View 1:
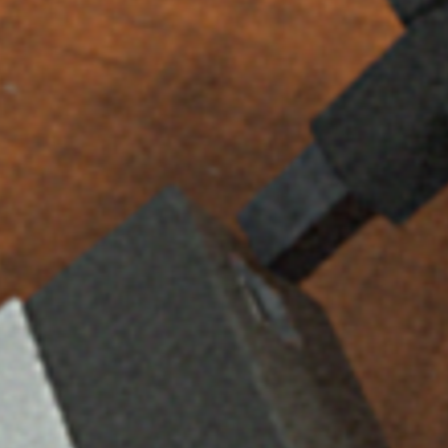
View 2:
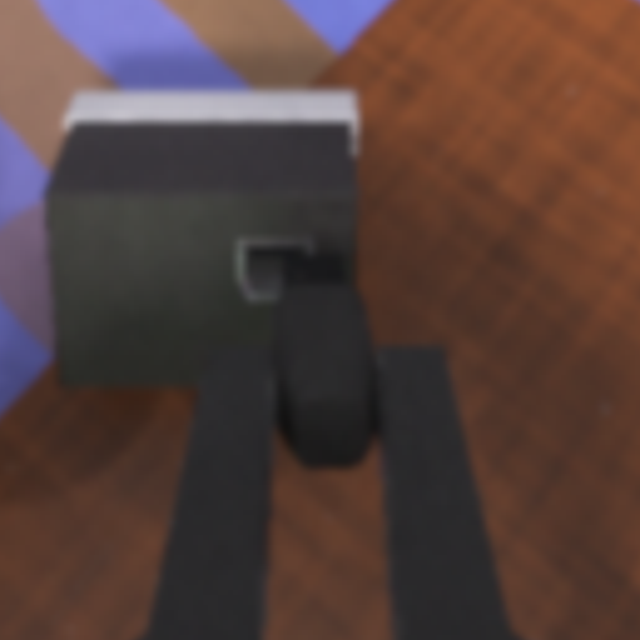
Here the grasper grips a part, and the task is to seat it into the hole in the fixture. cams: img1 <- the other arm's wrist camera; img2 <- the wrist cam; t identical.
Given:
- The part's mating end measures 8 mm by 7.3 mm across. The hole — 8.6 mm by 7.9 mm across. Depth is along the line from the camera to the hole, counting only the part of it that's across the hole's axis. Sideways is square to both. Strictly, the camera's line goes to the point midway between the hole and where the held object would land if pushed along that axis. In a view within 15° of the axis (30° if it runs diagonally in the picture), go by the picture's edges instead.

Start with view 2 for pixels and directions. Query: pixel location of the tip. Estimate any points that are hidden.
[312, 279]
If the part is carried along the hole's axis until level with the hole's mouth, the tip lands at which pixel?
[312, 269]
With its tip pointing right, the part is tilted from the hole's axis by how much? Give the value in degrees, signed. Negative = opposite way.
-3
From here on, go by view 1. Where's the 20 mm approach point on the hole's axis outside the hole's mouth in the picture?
[424, 183]
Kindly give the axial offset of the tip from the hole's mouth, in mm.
2
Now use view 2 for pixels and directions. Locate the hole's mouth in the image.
[274, 268]
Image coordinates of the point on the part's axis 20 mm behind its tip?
[323, 366]
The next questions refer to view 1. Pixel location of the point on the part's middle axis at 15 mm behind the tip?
[375, 156]
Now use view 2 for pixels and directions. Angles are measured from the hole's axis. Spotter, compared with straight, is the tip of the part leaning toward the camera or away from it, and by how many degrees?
Away from the camera, 4°
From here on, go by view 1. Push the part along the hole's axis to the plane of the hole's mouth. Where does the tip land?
[251, 269]
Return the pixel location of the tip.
[268, 256]
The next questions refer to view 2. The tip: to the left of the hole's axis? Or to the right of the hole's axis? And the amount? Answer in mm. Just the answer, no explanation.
5 mm right
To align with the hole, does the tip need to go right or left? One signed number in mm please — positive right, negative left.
-5
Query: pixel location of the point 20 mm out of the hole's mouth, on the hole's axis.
[271, 365]
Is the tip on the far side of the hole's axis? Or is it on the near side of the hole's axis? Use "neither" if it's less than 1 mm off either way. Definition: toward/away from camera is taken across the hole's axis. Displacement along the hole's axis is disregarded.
neither
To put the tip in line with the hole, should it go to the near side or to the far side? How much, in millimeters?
0 mm
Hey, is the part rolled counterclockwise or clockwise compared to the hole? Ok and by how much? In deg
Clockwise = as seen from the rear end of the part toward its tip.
1° counterclockwise
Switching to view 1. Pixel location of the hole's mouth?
[266, 303]
